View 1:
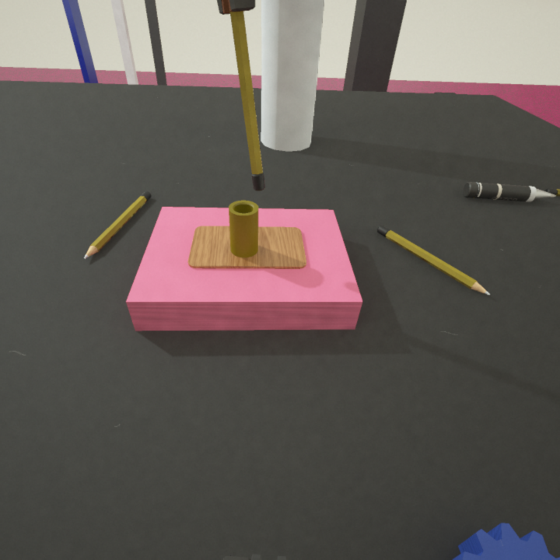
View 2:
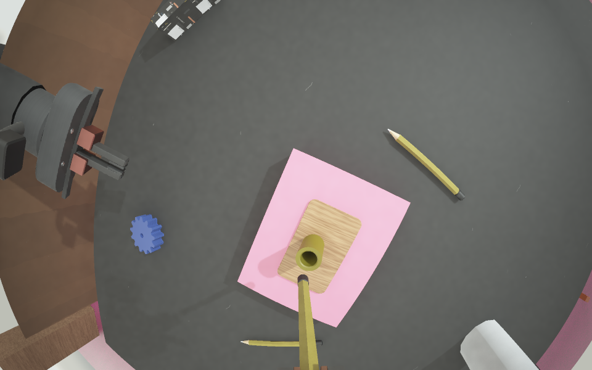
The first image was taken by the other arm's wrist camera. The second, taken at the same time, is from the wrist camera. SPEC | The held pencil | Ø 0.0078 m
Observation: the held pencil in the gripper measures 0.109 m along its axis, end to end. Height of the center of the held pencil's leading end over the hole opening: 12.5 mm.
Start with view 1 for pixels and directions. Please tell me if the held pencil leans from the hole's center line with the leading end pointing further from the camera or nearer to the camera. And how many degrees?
Nearer, 7°

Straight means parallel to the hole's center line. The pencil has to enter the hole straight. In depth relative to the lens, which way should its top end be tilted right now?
Toward the lens

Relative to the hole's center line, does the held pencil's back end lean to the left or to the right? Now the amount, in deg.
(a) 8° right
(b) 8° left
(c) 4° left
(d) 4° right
b

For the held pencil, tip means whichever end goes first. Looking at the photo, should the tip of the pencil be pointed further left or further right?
It should be pointed further left.

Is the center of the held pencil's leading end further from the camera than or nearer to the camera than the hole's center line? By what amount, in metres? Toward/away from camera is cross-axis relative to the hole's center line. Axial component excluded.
Further, 0.002 m
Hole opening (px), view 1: (243, 207)
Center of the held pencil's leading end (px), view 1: (259, 189)
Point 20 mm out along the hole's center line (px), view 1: (243, 179)
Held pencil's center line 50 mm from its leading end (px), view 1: (248, 104)
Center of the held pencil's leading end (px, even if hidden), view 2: (302, 278)
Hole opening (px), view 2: (308, 259)
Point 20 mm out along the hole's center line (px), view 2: (304, 270)
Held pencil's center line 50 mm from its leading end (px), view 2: (305, 316)
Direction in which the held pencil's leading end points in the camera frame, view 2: [0.00, 0.00, 1.00]
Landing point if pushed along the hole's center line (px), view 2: (305, 271)
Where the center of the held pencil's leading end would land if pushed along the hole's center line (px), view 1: (259, 206)
